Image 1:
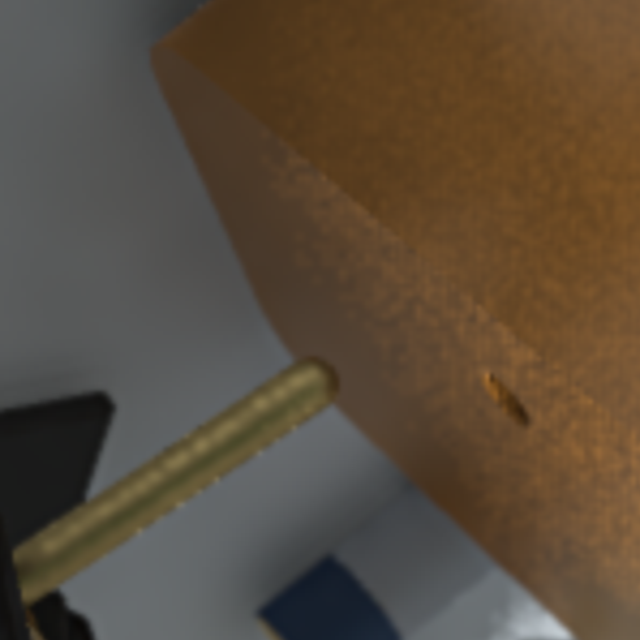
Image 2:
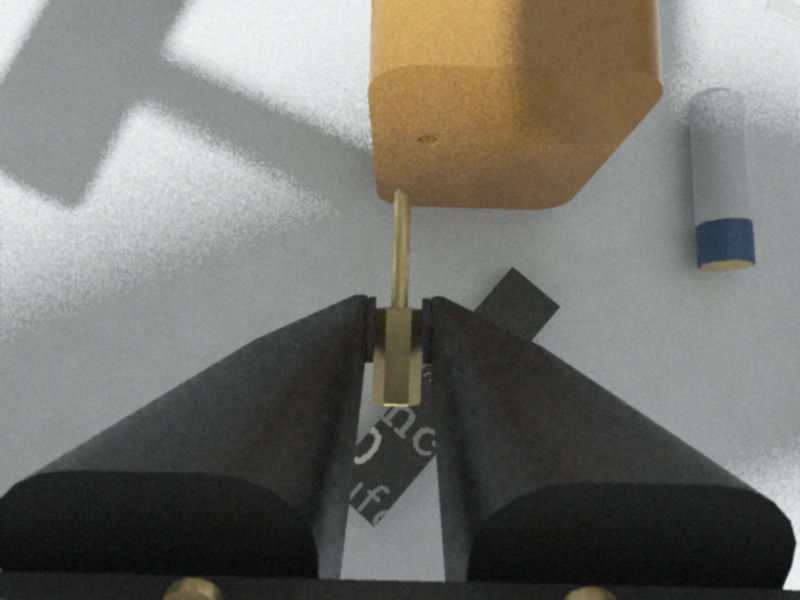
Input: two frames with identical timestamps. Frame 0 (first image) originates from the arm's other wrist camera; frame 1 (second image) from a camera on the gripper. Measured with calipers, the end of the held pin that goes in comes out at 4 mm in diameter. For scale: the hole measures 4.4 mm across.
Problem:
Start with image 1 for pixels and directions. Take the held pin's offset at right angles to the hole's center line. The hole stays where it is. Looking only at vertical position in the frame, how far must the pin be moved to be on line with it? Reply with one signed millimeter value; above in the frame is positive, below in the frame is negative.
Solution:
-9.3 mm
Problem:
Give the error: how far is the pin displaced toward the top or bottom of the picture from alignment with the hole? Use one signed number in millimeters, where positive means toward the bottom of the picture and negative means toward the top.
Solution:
-9.3 mm
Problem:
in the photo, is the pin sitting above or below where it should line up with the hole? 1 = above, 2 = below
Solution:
1
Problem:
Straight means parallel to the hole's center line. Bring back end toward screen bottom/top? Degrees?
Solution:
Toward screen bottom, 5°
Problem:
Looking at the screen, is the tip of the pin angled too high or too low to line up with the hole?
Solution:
Too low
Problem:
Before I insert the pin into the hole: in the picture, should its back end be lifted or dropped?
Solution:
Dropped
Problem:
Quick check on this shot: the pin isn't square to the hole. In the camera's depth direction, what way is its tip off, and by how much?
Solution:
Toward the camera, 3°
